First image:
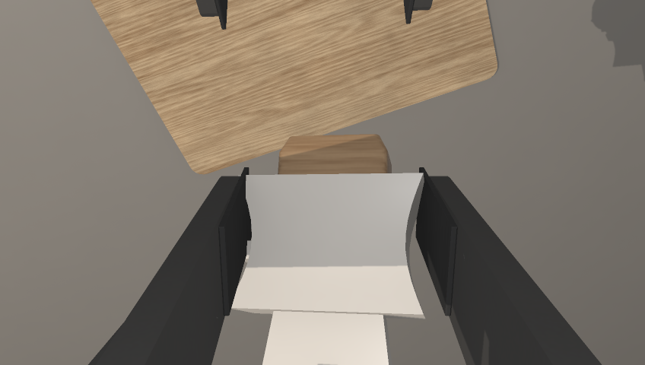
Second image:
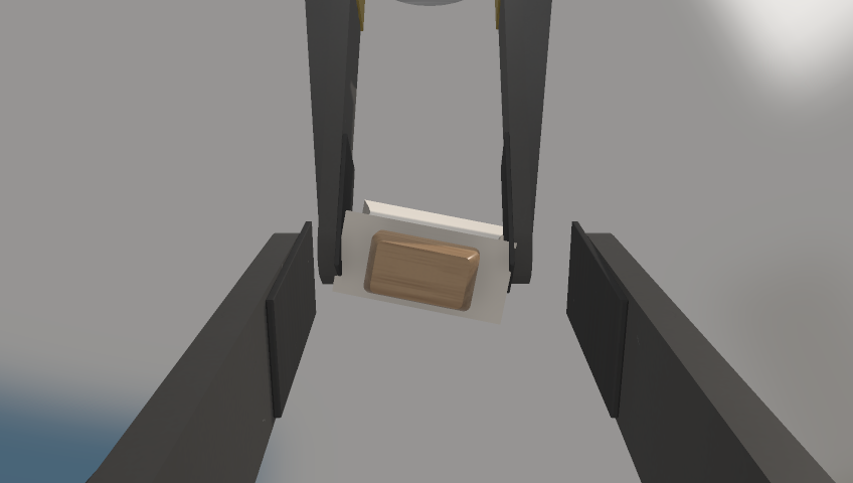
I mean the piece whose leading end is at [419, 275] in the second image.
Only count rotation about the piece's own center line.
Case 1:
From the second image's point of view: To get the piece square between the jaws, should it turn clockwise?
No
